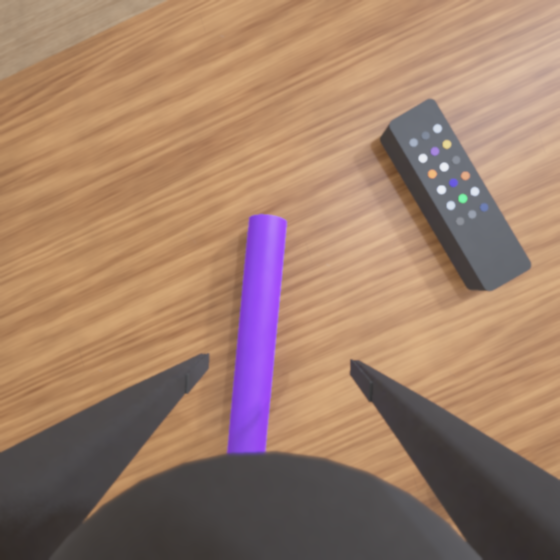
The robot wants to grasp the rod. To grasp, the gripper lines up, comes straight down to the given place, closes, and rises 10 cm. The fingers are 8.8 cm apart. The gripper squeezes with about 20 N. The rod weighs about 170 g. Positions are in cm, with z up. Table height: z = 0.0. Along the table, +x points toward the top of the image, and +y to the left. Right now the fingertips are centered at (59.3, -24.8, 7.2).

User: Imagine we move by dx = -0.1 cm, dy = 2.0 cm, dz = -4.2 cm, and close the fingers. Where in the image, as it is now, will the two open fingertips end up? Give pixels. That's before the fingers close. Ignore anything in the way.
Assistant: (203, 342) and (309, 346)

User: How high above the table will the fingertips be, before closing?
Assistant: 3.1 cm

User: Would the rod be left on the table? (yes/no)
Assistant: yes

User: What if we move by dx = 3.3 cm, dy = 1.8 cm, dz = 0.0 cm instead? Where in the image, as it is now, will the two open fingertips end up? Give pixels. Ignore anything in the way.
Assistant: (181, 307) and (321, 313)

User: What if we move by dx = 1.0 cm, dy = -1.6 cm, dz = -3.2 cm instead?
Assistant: (243, 332) and (356, 337)
